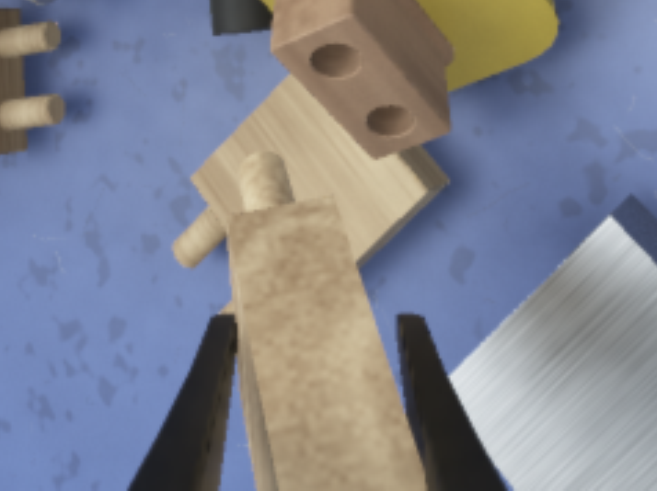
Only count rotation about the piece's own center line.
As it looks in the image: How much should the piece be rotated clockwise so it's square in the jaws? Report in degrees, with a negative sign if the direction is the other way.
1
